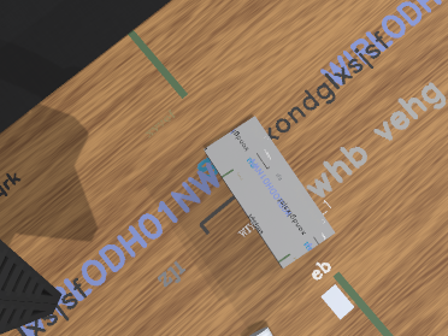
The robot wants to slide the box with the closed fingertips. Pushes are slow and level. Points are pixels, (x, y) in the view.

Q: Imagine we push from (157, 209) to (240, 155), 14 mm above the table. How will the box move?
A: It slides, and turns clockwise by about 25° (seen from above).

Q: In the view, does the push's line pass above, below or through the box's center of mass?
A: Above it
